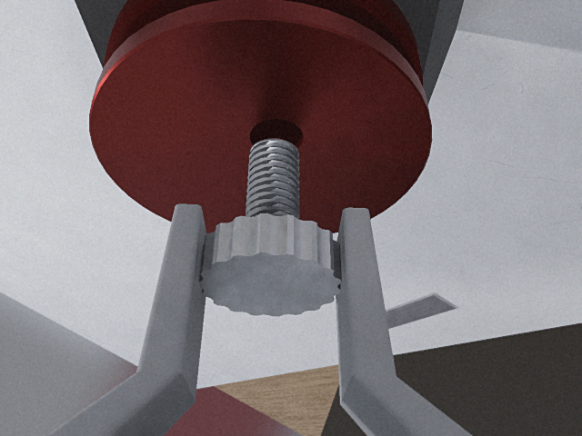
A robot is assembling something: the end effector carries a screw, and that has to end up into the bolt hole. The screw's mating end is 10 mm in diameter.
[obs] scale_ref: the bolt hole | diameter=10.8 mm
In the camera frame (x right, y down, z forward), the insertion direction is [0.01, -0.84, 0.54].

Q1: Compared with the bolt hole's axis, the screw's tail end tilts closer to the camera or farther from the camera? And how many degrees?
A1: 0°
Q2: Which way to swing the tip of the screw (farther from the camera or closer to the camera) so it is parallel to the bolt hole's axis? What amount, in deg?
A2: 0°
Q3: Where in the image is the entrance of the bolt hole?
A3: x=276, y=137
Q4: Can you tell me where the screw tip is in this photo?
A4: x=274, y=153
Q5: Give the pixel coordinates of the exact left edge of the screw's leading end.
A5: x=249, y=152
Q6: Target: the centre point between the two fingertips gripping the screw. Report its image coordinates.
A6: x=272, y=233
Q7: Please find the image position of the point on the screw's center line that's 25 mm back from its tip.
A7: x=270, y=266
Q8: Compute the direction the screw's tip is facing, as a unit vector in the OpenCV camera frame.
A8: [0.01, -0.84, 0.55]
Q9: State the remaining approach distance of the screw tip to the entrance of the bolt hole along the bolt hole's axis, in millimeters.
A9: 4 mm
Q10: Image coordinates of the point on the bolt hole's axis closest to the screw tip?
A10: x=276, y=154
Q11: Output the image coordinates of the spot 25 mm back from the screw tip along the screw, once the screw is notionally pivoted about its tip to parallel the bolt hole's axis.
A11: x=270, y=266
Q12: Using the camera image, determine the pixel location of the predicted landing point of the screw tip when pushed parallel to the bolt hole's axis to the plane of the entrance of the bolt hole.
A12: x=274, y=137
